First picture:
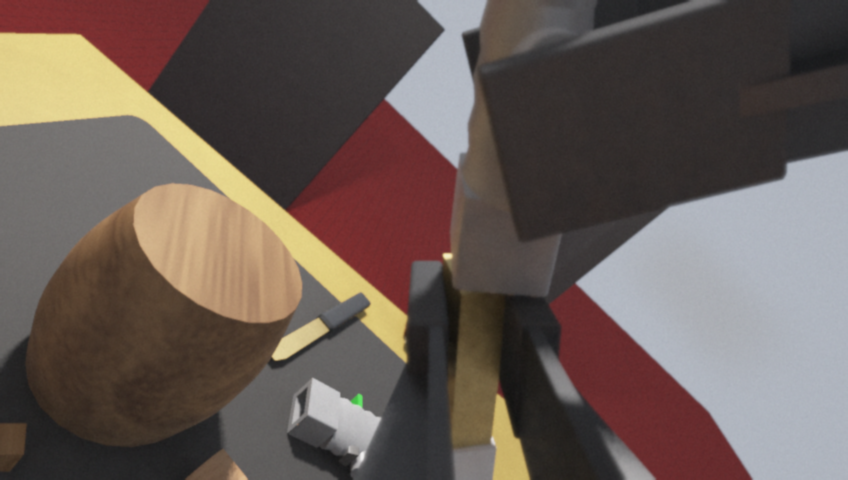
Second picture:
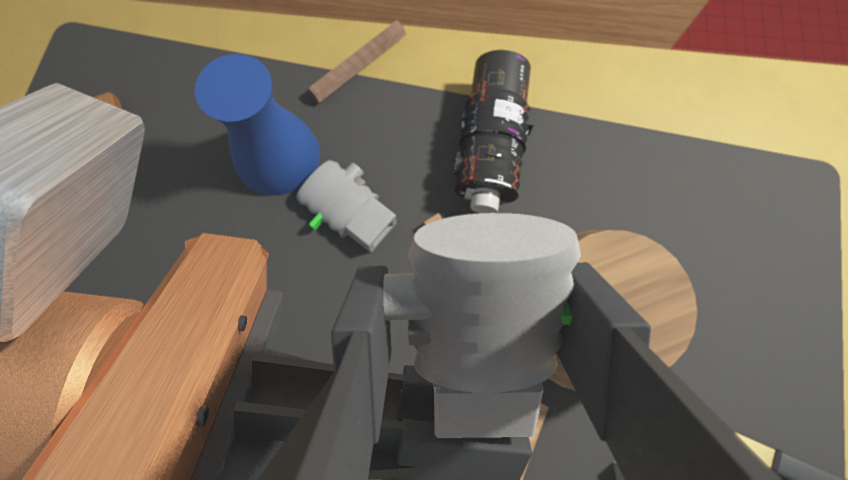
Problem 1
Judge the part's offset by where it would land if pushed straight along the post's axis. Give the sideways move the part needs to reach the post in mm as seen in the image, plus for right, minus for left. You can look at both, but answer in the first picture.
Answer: -4.2 mm
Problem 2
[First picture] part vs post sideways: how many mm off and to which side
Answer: 4.2 mm, right
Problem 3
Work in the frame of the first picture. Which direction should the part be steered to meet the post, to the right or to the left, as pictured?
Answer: It should be steered to the left.
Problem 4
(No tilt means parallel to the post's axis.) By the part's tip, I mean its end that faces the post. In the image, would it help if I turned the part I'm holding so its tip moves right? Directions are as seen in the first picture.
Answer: Yes
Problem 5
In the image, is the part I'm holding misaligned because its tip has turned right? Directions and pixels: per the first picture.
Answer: No
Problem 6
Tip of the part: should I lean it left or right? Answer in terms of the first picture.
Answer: Right.
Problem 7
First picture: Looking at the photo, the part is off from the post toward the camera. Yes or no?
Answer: Yes
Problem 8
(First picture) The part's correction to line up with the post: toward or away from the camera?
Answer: Away
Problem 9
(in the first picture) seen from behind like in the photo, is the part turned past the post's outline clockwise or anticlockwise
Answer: clockwise
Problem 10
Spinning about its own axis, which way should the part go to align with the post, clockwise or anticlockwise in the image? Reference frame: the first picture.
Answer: It should go anticlockwise.
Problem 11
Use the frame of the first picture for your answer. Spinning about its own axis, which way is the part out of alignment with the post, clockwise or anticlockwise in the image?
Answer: It's out clockwise.
